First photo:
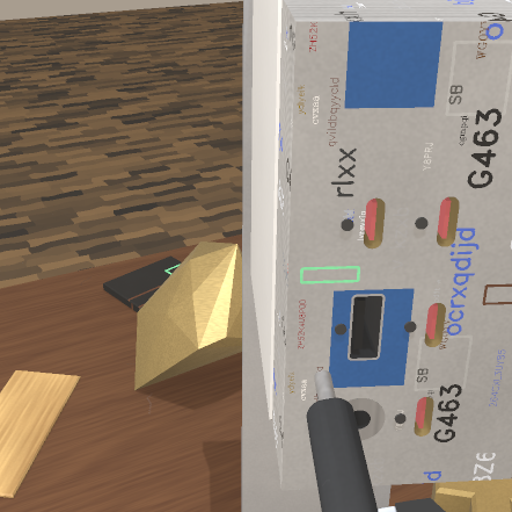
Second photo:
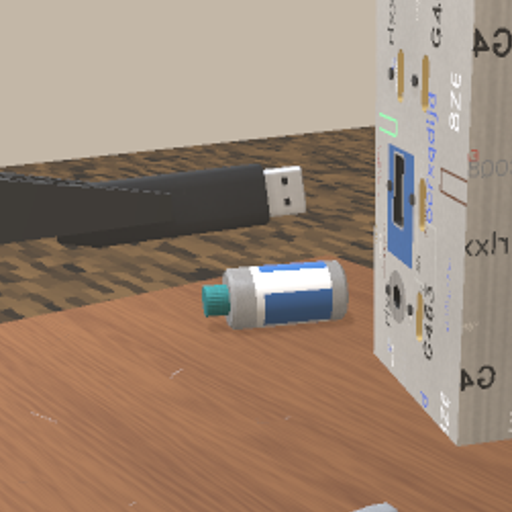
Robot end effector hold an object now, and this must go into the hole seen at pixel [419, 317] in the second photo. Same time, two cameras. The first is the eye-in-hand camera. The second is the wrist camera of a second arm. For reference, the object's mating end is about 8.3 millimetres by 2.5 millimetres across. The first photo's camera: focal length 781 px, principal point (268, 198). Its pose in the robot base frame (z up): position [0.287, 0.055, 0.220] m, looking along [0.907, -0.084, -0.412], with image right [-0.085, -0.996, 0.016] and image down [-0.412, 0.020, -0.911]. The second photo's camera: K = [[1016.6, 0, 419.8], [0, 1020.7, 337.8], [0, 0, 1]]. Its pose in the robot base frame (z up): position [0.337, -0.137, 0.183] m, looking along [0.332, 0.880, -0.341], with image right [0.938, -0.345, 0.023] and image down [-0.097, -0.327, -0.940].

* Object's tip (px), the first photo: (324, 390)
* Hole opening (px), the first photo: (423, 416)
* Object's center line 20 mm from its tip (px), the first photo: (346, 499)
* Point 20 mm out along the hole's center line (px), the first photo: (457, 502)
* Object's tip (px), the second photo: (302, 188)
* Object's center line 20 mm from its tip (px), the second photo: (189, 203)
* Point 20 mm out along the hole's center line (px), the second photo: (305, 328)
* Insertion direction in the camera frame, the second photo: [0.94, -0.10, 0.33]
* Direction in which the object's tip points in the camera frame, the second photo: [0.94, -0.17, 0.30]
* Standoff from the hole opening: 0.0148 m
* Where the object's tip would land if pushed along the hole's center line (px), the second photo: (382, 185)
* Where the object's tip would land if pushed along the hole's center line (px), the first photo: (311, 333)

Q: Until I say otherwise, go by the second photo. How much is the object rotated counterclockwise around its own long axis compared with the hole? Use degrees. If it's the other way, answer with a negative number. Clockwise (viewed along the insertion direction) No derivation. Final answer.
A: 9.1

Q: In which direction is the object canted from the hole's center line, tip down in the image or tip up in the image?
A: Up

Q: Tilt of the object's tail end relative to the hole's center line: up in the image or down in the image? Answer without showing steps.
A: Down

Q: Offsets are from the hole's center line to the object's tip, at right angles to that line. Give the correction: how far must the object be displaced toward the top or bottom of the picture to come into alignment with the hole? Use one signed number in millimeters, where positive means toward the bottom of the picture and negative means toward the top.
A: +23.6 mm

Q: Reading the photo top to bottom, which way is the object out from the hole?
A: Toward the top

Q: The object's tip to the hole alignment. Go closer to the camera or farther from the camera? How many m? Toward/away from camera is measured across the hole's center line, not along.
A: Closer, 0.0153 m

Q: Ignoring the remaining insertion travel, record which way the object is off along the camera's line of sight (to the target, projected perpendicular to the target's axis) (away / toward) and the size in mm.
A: Away, 15.3 mm

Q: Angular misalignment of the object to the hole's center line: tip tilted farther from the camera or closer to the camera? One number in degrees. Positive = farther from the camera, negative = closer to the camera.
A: -1.4

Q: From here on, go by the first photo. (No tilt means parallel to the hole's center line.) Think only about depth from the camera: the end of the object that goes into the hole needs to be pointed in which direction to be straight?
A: Away from the camera

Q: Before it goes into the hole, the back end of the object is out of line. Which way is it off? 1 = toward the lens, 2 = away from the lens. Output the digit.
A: 2
